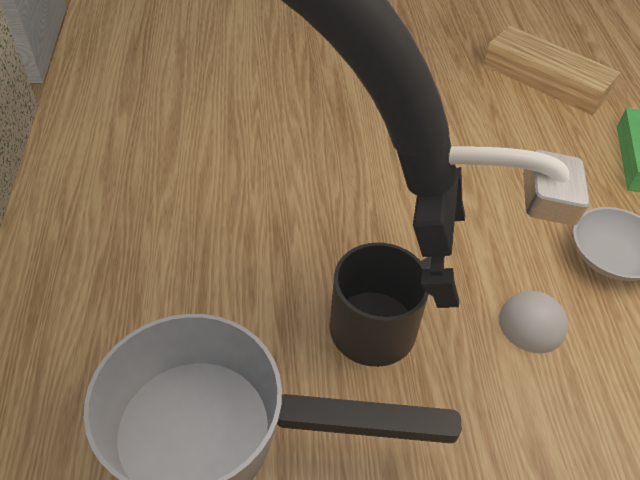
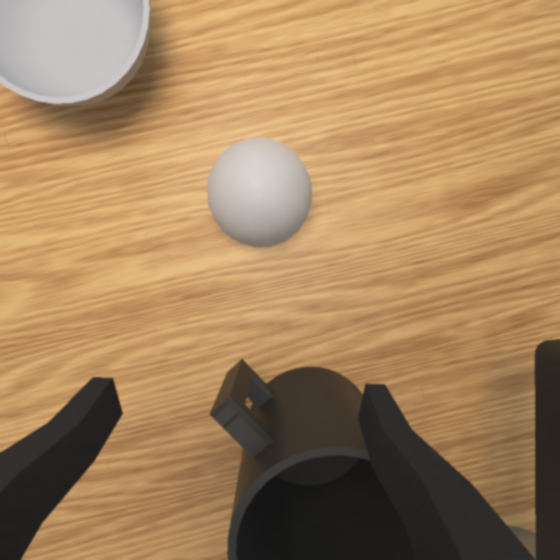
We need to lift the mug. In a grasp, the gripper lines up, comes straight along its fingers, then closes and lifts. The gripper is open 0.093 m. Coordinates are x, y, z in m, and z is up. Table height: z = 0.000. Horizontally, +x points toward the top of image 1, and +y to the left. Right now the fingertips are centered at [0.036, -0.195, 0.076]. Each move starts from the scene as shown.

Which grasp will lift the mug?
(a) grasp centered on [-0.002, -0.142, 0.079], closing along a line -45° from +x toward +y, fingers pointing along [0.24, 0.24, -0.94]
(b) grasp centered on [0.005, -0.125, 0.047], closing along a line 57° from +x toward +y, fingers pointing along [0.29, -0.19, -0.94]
(b)

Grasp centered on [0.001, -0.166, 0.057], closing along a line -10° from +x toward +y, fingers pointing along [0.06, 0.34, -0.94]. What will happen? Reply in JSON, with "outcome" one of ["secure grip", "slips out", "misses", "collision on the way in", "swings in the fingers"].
{"outcome": "collision on the way in"}

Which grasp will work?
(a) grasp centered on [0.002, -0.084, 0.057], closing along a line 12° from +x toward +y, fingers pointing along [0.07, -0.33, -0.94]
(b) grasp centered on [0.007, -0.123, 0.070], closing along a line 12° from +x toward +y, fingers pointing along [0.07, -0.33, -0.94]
(b)
